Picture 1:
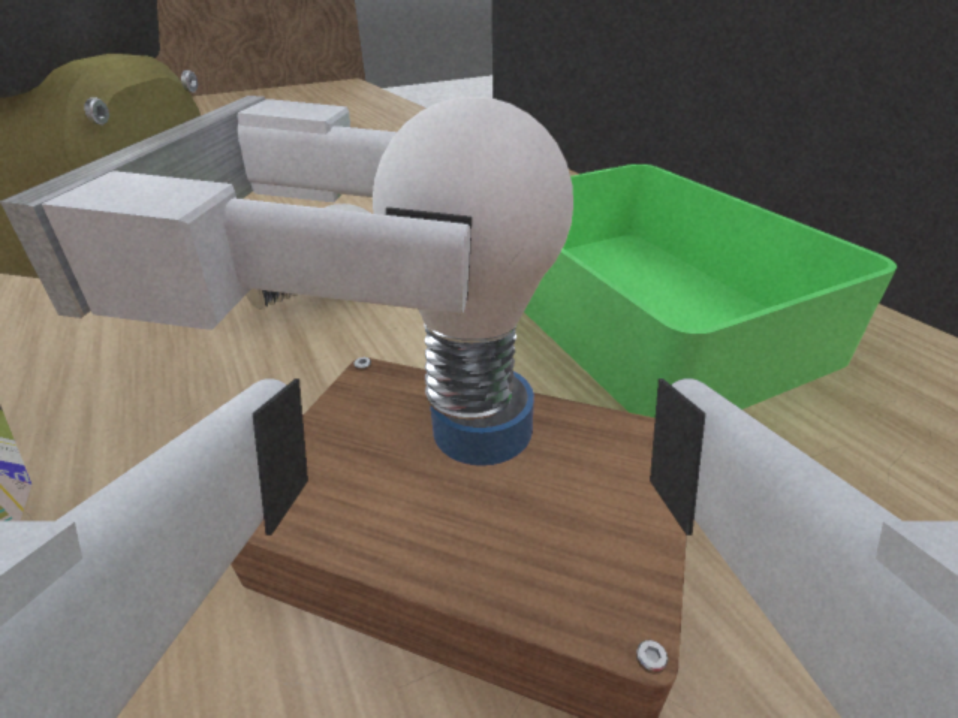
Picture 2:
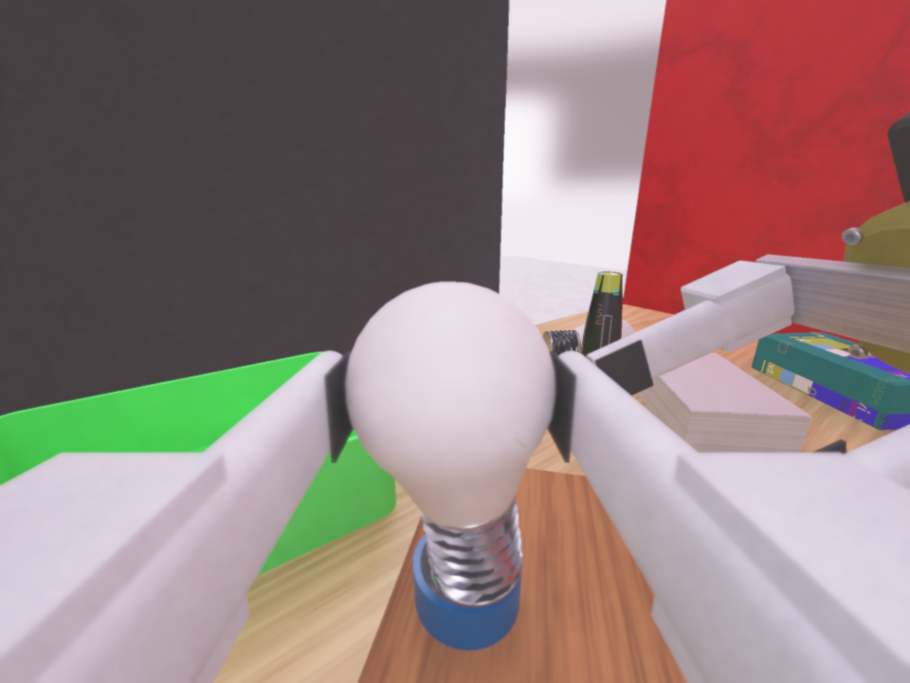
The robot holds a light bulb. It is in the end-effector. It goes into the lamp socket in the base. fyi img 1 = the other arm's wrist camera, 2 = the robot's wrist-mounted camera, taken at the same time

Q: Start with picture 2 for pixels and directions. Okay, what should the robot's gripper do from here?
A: Tilt the light bulb's top 7 degrees right, pivoting on its lower end. Move the light bulb 2.8 mm left and 3.3 mm away from the camera. Then push it straight in.
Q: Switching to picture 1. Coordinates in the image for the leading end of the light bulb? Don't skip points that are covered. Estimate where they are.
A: (468, 396)
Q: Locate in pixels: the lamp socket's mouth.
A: (481, 395)
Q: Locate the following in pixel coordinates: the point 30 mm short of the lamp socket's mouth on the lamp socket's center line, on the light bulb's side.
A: (479, 310)
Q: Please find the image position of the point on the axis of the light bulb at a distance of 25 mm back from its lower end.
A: (470, 320)
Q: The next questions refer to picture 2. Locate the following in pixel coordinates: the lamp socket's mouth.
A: (467, 558)
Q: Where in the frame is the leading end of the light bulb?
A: (476, 565)
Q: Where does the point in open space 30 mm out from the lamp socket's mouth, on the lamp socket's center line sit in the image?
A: (468, 473)
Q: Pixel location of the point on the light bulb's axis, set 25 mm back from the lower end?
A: (466, 491)
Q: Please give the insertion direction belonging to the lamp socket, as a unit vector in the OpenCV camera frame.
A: [0.01, 0.95, 0.33]
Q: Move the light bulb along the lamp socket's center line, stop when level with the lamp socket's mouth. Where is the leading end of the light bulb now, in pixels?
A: (476, 569)
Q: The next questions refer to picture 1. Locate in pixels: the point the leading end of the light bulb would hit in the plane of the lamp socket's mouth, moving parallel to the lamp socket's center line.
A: (469, 400)
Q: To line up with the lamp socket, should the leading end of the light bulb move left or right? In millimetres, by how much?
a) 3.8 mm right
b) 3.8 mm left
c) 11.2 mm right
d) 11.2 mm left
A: a
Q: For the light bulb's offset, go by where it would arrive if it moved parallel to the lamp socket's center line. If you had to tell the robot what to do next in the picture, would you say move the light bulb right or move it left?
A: I'd say move it right.
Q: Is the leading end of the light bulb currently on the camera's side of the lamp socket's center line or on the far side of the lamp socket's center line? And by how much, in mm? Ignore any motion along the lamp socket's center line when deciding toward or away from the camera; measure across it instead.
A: 1.9 mm to the camera's side
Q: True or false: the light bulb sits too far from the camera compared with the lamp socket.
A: False
